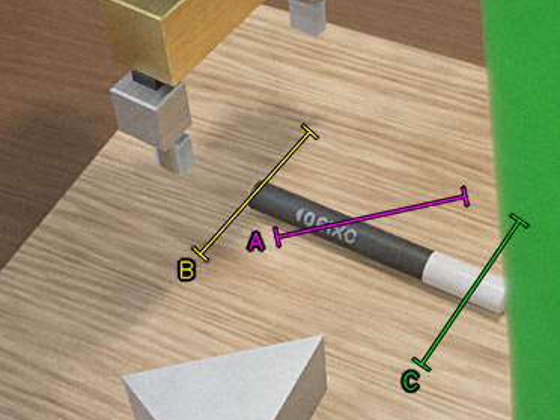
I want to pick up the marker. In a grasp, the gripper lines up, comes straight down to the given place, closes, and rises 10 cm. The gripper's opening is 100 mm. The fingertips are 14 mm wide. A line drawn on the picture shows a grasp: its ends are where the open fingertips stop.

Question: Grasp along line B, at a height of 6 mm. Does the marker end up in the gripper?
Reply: Yes
